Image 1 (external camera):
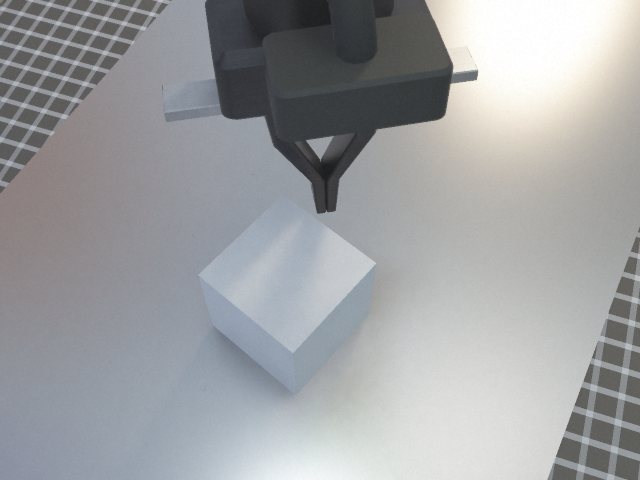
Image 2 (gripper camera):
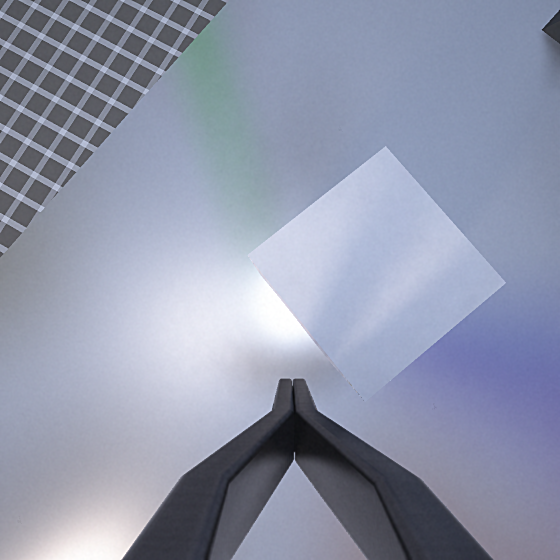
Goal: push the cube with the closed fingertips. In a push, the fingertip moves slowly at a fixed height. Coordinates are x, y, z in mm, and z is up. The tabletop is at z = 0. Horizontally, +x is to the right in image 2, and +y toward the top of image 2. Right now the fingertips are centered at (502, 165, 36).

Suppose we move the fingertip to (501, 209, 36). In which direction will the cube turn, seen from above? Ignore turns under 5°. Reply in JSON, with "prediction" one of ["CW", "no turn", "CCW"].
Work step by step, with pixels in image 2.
The push goes from (292, 400) to (289, 280).
In image 2, it goes mostly up.
The center of mass is at (353, 278). Projected to the push's height, it's at (358, 275).
The push's line passes left of the center of mass.
Pushing up, left of the center of mass, turns it clockwise.
Answer: {"prediction": "CW"}

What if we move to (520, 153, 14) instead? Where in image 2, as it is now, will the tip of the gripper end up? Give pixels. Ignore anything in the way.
(332, 413)

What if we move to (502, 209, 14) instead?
(289, 284)

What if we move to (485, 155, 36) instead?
(246, 428)
